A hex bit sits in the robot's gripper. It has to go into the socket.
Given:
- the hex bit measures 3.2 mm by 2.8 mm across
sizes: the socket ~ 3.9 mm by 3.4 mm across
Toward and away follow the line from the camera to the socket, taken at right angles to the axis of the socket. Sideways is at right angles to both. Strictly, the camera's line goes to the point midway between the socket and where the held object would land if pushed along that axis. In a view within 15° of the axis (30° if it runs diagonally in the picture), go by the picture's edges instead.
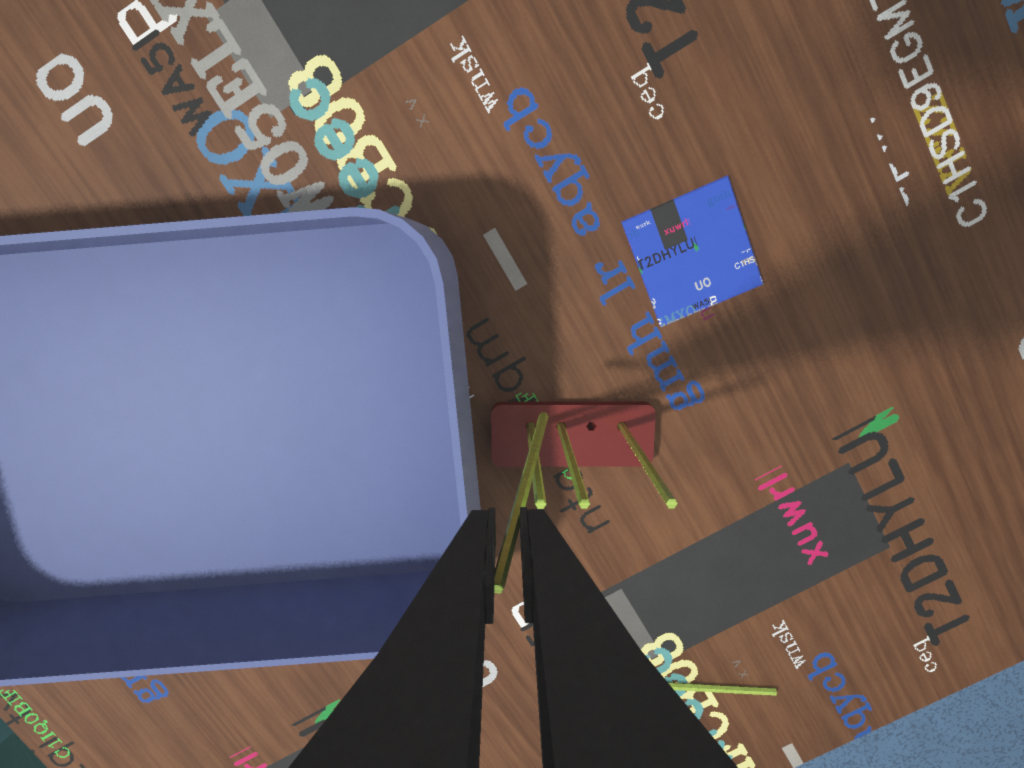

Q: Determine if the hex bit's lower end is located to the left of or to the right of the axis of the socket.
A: left

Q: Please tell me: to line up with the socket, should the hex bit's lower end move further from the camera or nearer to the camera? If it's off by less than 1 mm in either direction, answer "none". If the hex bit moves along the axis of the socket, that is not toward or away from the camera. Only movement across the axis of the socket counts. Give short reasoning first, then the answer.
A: Tip at (543, 415), socket at (591, 426)
Gap along the axis ≈ 35.9 mm
Pushed straight in, it lands at (538, 390)
Its miss has a component of 51.5 px nearer to the camera
Scale that way ≈ 2.41 px/mm
Offset = 51.5 / 2.41 = 21.4 mm
So: further

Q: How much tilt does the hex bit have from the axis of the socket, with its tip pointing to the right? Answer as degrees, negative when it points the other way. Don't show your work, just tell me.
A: +15

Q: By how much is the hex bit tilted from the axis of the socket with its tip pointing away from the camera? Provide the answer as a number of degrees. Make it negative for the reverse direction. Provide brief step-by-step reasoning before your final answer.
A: Tip at (543, 415)
50 mm back along its center line: (518, 509)
If it were straight, that would be at (555, 470)
The difference has a component of 28.5 px further from the camera
At about 3.64 px/mm, that's 28.5 / 3.64 = 7.8 mm
Its tail end leans asin(7.8 / 50) = 9° that way, so its tip points nearer to the camera
So: -9

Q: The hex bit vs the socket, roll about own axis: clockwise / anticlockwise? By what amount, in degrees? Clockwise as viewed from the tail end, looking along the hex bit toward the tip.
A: Hard to tell from this view: somewhere between 24° clockwise and 7° anticlockwise. I'd look again from closer, or from another side.

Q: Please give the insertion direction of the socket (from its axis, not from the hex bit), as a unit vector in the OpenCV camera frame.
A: [-0.01, -0.22, 0.97]
